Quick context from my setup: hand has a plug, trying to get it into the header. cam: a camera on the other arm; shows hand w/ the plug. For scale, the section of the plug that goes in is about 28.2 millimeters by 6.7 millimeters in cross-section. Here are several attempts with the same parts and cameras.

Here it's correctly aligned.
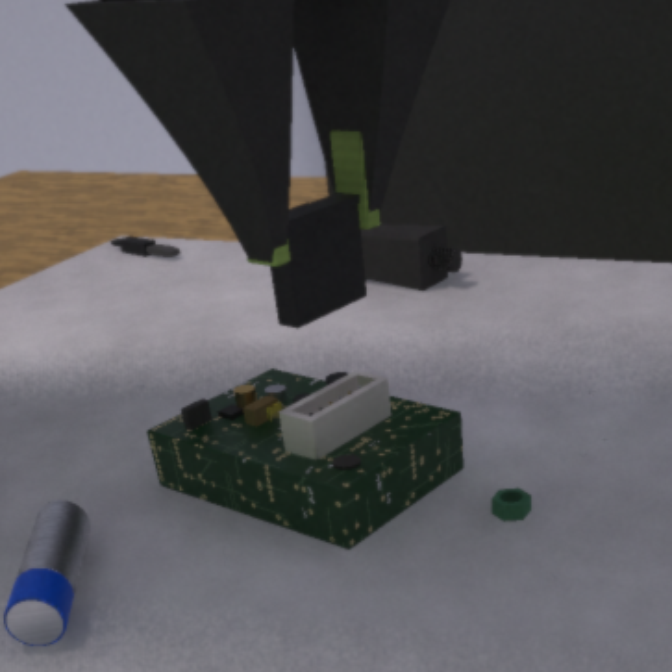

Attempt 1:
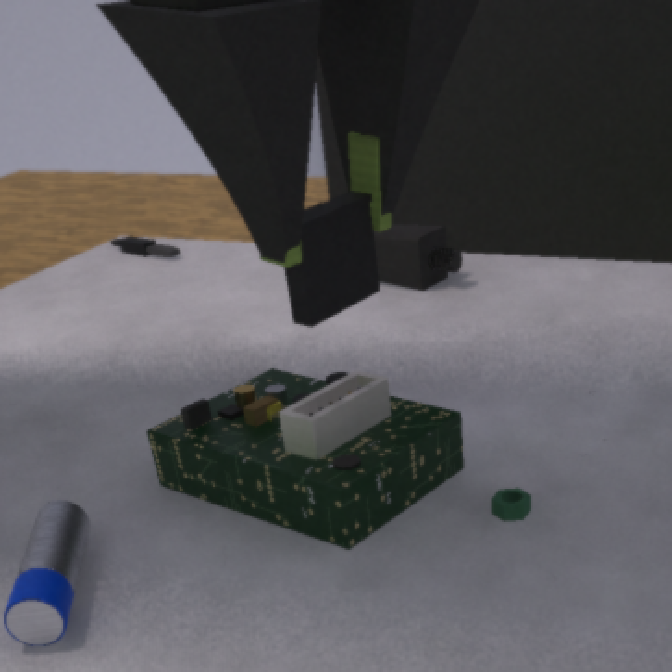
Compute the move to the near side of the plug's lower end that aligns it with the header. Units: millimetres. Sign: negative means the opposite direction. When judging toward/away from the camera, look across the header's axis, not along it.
7.5

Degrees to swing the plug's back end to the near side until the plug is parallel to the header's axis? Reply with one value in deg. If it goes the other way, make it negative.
-3

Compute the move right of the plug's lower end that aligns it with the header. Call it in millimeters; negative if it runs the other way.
-3.7

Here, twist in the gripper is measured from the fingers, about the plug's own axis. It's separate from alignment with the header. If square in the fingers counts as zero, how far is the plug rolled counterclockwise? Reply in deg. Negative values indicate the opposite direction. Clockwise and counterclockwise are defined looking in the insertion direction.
0

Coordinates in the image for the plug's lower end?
[337, 307]

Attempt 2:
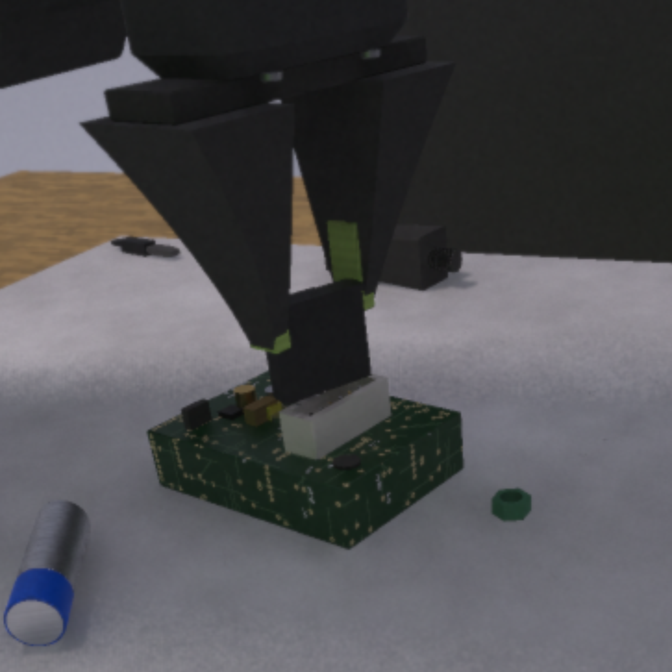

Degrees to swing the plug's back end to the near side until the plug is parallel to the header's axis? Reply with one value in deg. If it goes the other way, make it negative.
0

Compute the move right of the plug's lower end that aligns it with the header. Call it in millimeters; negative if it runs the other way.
2.9

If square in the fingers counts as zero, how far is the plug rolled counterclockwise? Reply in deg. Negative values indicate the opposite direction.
-17

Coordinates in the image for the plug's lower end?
[323, 387]

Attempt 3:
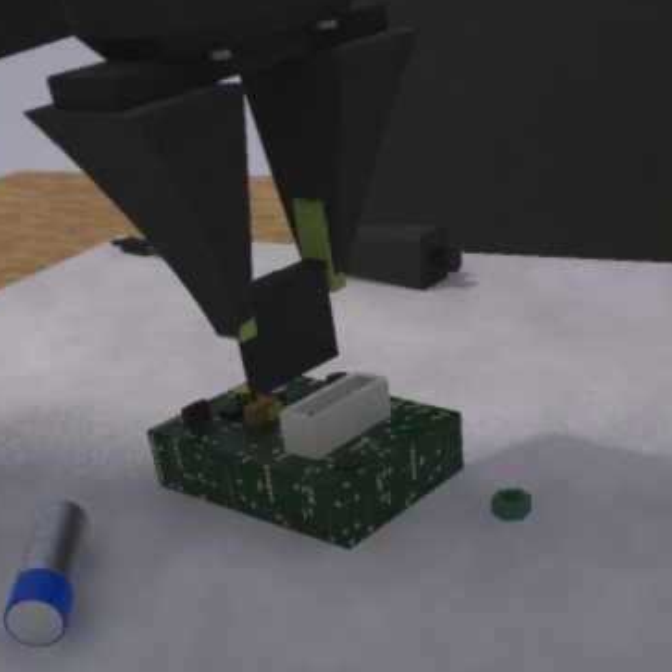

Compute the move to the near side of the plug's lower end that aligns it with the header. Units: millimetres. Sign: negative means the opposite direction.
-2.7

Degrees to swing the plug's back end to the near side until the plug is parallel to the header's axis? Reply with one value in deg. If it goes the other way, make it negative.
-2

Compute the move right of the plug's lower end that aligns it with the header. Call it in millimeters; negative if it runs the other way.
10.1

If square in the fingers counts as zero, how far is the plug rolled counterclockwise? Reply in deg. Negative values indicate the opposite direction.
-4

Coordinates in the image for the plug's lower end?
[294, 372]

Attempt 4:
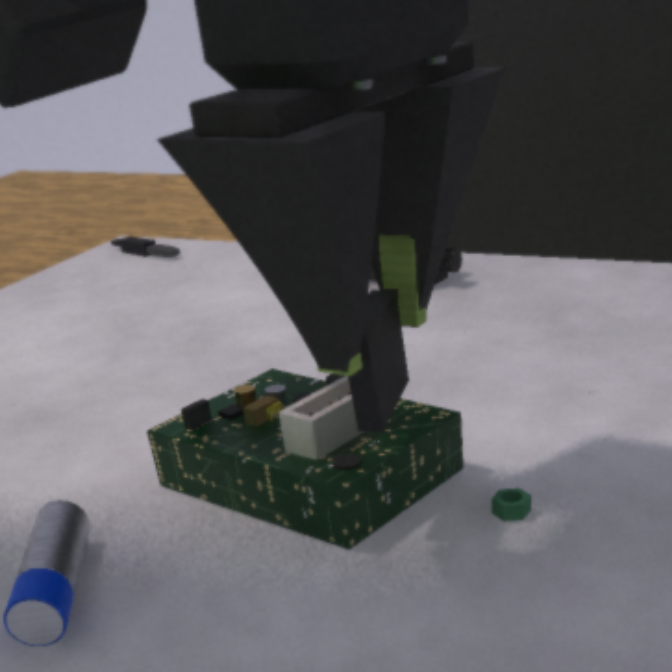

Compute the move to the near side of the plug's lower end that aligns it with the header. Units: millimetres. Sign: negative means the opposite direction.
-14.6

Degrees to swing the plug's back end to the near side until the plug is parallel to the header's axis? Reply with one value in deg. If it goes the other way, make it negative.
-3

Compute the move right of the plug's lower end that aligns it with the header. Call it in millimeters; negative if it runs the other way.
-13.3

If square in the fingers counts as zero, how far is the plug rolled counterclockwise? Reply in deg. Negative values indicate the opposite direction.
13

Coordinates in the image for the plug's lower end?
[384, 405]

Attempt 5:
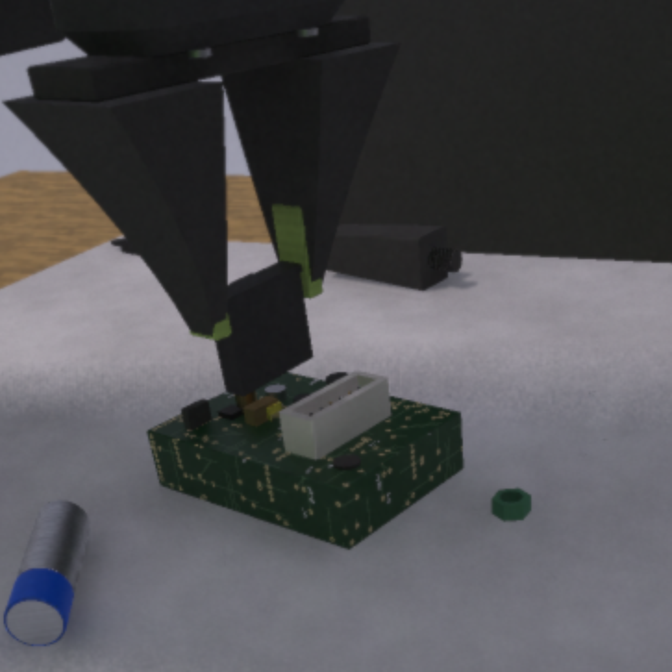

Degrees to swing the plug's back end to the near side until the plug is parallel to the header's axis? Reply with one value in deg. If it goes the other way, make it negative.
-2

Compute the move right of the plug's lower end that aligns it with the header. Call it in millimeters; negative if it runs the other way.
16.7

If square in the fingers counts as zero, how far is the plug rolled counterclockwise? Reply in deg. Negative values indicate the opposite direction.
0

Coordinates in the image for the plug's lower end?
[270, 374]

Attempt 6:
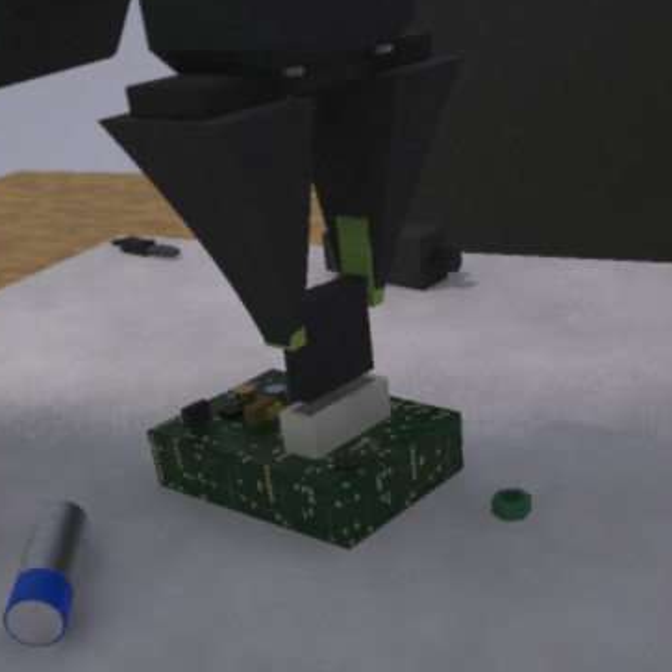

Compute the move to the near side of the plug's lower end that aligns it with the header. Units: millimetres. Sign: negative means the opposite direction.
0.0

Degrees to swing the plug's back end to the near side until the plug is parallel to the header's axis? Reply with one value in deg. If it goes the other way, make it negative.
0

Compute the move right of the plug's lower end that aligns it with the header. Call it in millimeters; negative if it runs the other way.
0.0

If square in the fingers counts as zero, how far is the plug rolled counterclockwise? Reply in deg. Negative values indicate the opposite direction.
-3

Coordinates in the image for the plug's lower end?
[333, 384]

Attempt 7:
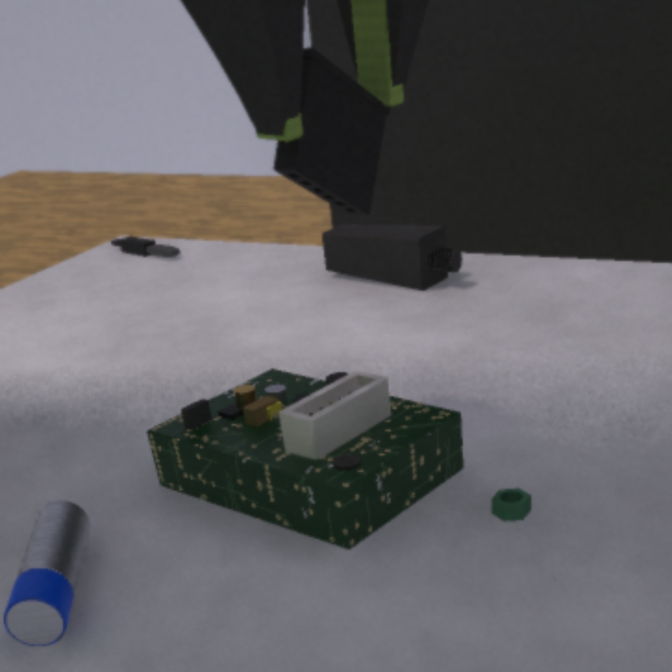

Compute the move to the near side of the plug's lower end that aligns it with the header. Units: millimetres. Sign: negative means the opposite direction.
-10.4

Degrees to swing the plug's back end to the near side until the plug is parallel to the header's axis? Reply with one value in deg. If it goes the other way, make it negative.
29

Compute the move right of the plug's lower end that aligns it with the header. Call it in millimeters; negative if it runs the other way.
-3.3

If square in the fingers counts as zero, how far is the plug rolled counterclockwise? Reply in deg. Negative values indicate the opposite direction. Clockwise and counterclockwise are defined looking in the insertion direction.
2

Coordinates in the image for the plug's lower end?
[323, 193]
